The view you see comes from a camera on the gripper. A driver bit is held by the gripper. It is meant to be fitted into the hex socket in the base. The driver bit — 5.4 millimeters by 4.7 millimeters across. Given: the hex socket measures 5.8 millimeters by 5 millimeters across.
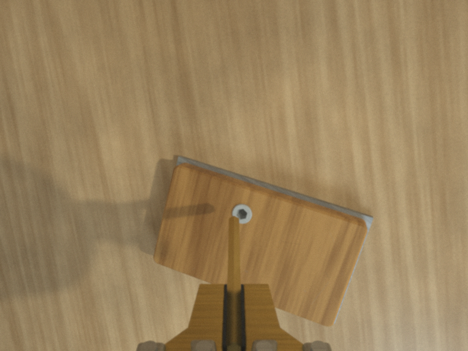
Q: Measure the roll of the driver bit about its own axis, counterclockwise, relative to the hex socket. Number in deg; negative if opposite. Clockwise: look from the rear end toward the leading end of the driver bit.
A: 13

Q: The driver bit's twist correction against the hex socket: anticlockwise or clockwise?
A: The twist correction is clockwise.

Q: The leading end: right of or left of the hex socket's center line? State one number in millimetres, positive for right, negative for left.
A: -0.7

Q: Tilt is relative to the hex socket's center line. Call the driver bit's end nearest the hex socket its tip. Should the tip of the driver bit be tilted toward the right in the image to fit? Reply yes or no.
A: yes

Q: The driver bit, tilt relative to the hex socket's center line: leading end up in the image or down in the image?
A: up
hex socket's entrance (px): [241, 214]
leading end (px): [234, 220]
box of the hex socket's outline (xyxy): [236, 208, 247, 219]
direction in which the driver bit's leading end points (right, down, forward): [0.00, -0.41, 0.91]
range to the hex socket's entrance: 20.0 cm
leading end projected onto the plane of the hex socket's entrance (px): [240, 212]
